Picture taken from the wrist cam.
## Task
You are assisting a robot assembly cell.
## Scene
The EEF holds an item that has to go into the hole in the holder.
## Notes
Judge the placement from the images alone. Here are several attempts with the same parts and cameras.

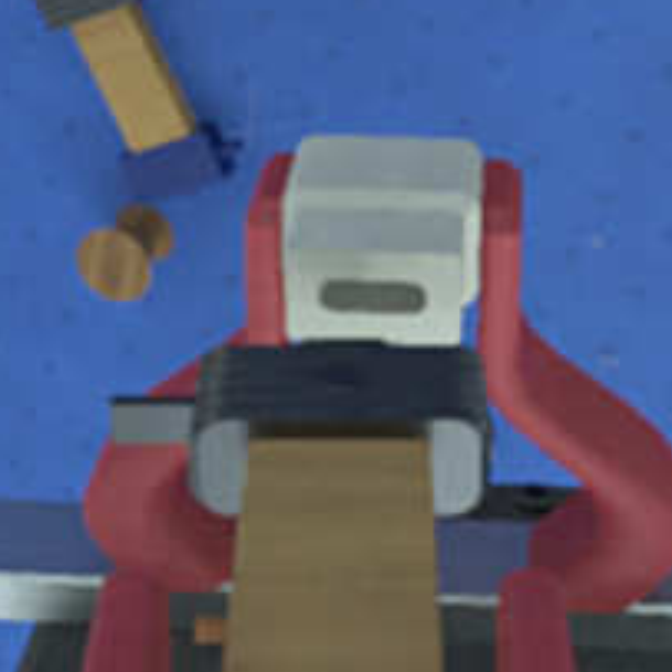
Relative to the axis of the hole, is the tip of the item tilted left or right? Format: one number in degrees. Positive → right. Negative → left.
-4

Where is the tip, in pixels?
(343, 348)

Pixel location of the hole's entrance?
(372, 297)

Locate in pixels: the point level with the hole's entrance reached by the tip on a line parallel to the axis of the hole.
(347, 324)

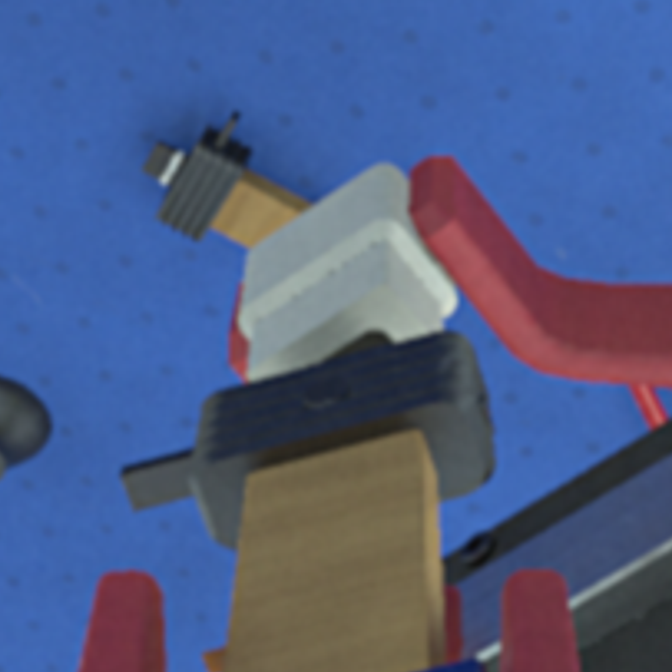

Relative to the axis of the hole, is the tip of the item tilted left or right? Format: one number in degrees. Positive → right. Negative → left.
0

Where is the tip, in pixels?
(346, 365)

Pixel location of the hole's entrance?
(345, 364)

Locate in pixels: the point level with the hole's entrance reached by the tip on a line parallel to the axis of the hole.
(346, 363)

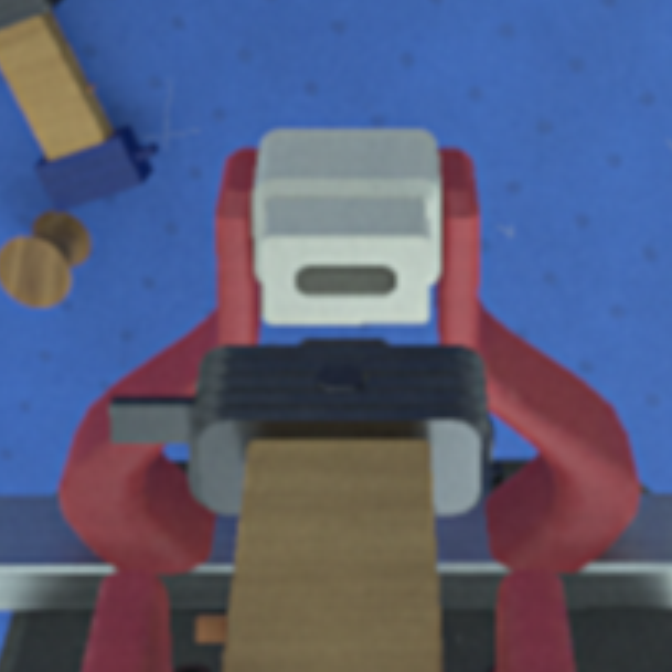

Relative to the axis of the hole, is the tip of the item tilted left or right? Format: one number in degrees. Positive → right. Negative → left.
0

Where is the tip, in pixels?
(343, 348)

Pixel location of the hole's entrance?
(345, 280)

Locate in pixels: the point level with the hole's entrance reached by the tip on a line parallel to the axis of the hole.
(345, 280)

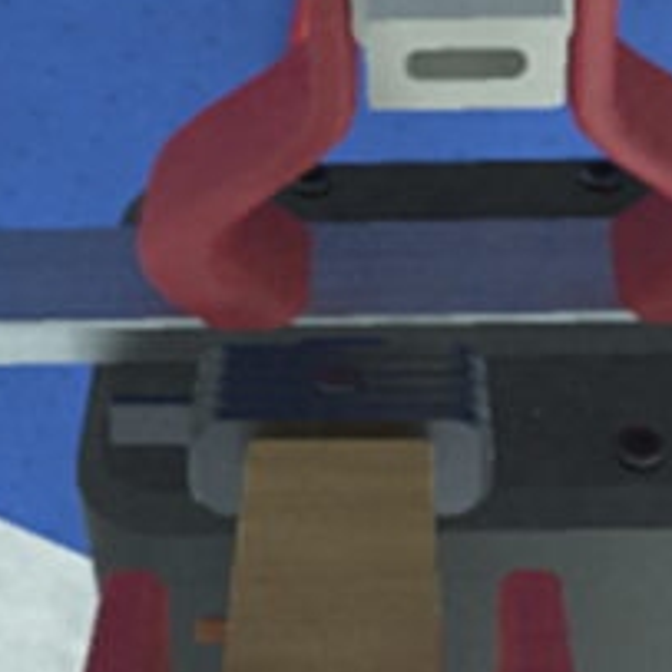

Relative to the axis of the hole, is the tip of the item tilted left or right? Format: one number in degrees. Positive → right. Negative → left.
-1

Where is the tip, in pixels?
(343, 348)

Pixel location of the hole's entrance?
(465, 64)

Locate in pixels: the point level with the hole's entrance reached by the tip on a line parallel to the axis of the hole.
(344, 325)

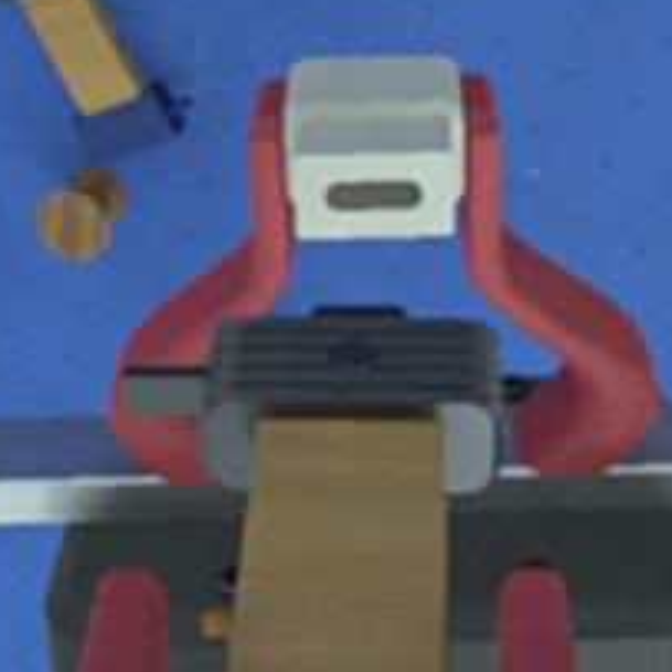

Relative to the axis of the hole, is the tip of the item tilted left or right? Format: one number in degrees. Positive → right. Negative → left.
+1

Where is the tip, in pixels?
(359, 313)

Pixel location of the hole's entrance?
(373, 195)

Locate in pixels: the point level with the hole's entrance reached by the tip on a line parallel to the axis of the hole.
(362, 190)

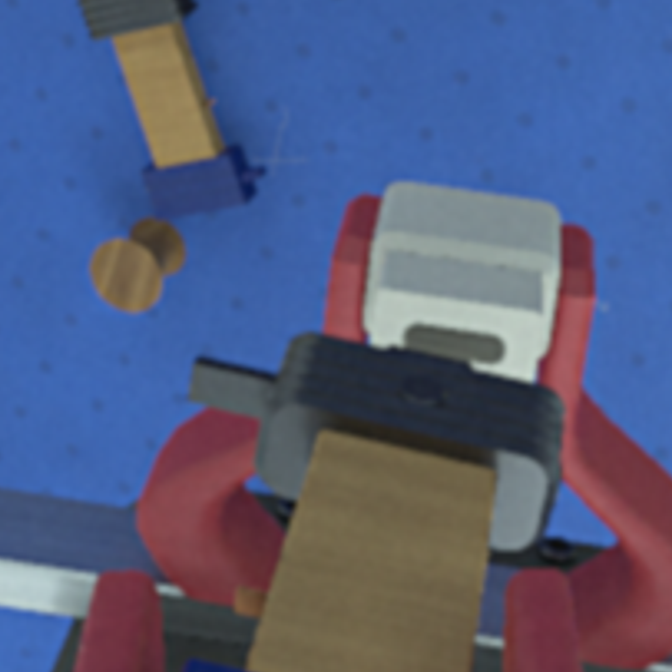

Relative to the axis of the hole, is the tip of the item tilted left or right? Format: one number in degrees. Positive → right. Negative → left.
+2

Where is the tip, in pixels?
(428, 362)

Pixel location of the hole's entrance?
(454, 344)

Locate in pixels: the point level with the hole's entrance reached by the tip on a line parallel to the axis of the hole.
(437, 307)

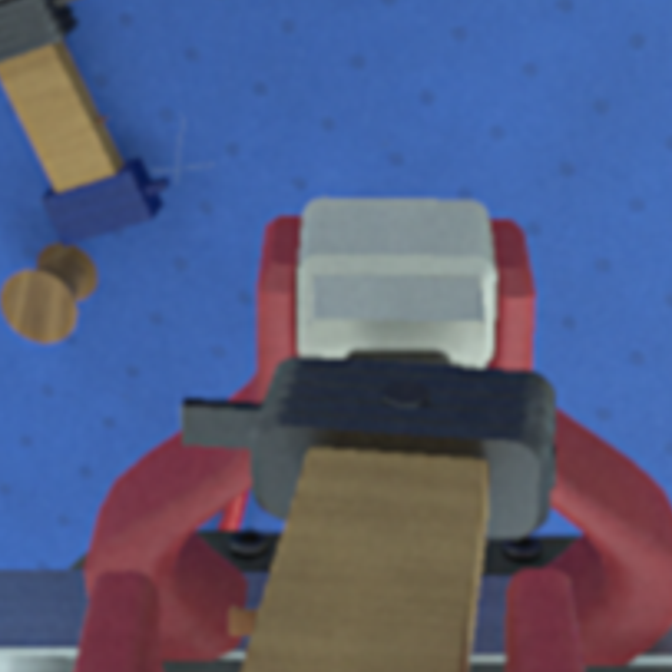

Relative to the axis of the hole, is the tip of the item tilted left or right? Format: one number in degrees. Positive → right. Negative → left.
+7

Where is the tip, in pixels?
(421, 370)

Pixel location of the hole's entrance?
(397, 365)

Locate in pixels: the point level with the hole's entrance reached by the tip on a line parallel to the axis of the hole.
(420, 358)

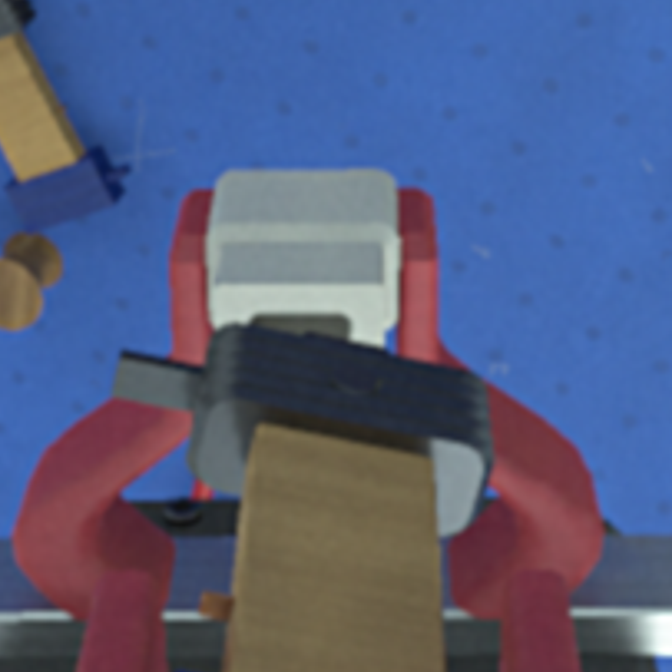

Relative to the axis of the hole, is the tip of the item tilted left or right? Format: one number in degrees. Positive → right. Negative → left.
0

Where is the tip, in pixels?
(343, 348)

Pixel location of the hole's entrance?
(299, 328)

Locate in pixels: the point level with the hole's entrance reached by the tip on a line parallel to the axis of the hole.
(344, 303)
